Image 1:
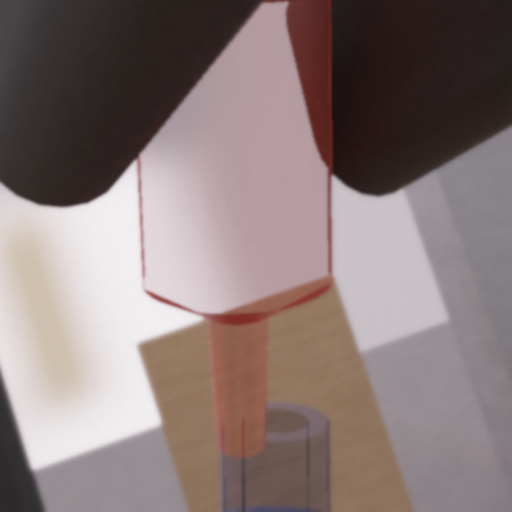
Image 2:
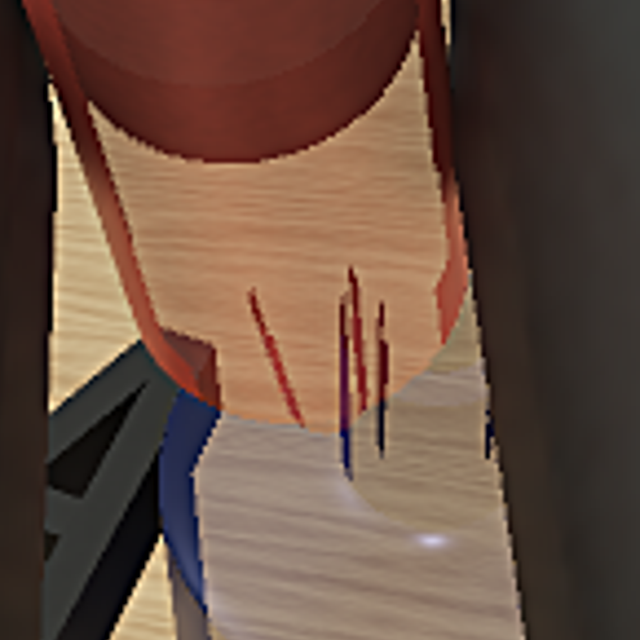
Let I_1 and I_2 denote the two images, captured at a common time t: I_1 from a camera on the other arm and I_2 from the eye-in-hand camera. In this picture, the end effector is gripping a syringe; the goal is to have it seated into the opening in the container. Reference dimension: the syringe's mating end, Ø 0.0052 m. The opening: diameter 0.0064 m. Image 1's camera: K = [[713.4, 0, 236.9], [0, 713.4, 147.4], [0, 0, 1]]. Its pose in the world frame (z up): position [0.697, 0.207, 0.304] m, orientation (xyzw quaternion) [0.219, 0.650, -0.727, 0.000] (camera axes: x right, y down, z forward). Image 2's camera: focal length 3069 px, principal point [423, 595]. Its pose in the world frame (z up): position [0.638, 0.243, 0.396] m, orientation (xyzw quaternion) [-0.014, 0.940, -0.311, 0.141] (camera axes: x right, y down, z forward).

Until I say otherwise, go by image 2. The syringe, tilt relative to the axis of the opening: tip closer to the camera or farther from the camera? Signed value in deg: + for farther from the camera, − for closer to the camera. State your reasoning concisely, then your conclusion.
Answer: If it were straight, the syringe would be seen about 32° from end-on
It's seen about 25° from end-on
Its back end leans 32 - 25 = 7° closer to the camera, so its tip points farther from the camera
Answer: 7

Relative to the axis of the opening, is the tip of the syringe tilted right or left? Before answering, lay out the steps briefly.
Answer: Tip at [327, 396]
30 mm back along its center line: [261, 103]
If it were straight, that would be at [317, 25]
The difference has a component of 55.0 px left
At about 23.74 px/mm, that's 55.0 / 23.74 = 2.3 mm
Its back end leans asin(2.3 / 30) = 4° that way, so its tip points right
Answer: Right

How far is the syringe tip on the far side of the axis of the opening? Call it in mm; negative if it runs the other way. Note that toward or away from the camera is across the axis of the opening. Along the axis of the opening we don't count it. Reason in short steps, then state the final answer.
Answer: Image 2: tip at [327, 396], opening at [439, 320]
Image 1: tip at [241, 444], opening at [275, 420]
Let g be the gap along the axis, d the offset away from image 2's camera, and s the offset to the right in image 2
s ≈ -5.8 mm
In image 2 it looks -4.1 mm out along the axis: 0.54 g + 0.84 d + 0.03 s = -4.1
In image 1 it looks -2.0 mm out along the axis: 0.94 g + 0.31 d + 0.15 s = -2.0
Solving: g = 0.4 mm, d = -5.0 mm
Answer: -5.0
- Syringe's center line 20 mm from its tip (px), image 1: [235, 219]
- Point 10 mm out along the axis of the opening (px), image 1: [274, 316]
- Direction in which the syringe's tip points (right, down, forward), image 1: [0.03, 0.99, 0.13]
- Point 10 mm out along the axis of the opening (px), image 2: [443, 209]
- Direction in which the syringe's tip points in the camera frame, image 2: [0.06, 0.35, 0.94]
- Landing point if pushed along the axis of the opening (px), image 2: [327, 401]
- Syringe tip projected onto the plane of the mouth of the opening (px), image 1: [241, 449]
